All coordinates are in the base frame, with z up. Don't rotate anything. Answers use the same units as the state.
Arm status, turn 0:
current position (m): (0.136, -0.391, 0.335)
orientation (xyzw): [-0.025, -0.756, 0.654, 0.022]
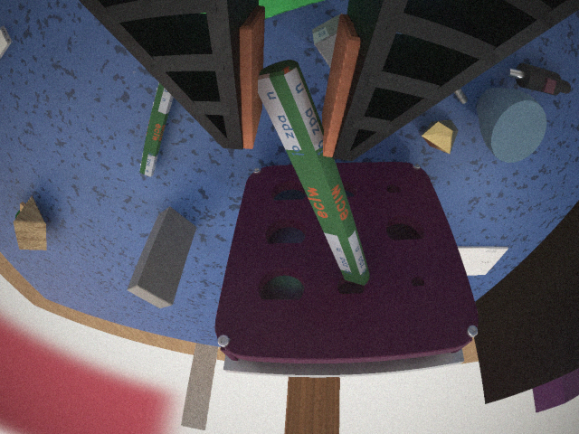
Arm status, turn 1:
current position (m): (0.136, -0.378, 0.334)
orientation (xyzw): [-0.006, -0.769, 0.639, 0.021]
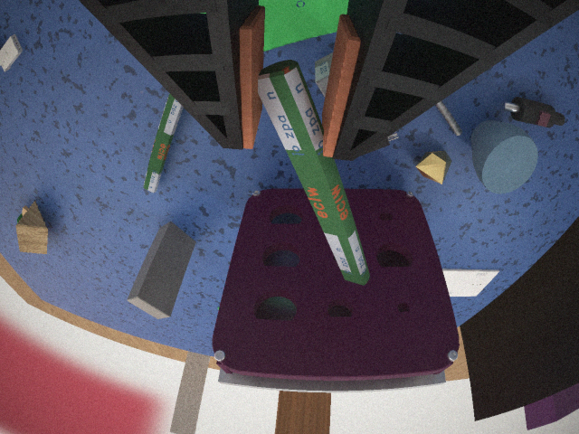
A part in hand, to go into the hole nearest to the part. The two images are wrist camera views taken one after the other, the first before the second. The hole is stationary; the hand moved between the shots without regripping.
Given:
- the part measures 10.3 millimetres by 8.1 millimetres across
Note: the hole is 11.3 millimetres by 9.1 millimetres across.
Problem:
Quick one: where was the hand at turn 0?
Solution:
(0.136, -0.391, 0.335)

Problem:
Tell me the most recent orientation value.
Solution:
[-0.006, -0.769, 0.639, 0.021]

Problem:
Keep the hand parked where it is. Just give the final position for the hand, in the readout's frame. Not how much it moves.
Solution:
(0.136, -0.378, 0.334)
